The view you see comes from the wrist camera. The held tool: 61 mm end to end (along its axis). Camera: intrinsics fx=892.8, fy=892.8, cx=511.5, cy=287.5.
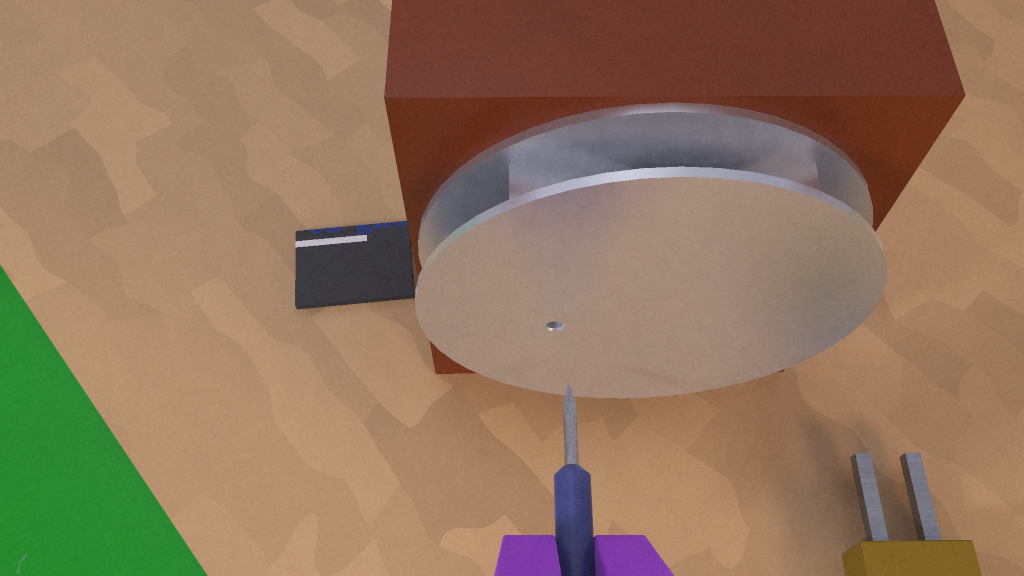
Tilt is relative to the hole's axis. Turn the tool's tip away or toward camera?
toward

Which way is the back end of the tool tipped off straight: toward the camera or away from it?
The back end is tipped toward the camera.

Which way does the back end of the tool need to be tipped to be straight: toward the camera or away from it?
The back end needs to be tipped away from the camera.

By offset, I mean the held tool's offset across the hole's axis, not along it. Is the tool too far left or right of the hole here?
right

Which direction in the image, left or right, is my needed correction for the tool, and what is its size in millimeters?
Left, 2.4 mm

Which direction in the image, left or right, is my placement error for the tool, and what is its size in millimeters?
Right, 2.4 mm

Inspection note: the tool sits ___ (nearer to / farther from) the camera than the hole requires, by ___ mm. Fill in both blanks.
Farther from, 11.6 mm

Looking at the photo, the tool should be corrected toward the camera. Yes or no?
Yes
